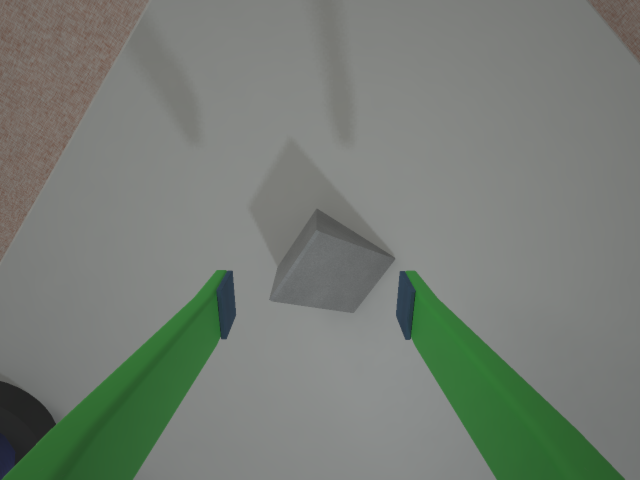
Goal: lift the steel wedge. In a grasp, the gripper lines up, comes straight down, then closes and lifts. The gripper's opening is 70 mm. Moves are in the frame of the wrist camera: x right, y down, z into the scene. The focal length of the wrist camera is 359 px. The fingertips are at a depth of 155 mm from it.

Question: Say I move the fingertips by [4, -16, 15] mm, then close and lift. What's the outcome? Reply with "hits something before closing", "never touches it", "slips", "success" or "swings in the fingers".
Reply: never touches it

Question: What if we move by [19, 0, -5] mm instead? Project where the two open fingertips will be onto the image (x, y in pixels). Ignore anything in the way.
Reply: [277, 294] and [445, 295]

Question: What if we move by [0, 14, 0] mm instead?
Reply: [234, 324] and [397, 325]

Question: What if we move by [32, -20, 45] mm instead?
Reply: [310, 245] and [436, 246]

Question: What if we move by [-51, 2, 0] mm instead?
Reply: [115, 298] and [278, 298]

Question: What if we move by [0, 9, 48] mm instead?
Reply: [254, 296] and [379, 296]

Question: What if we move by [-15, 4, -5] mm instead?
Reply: [194, 304] and [362, 305]

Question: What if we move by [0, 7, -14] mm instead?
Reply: [226, 314] and [404, 315]
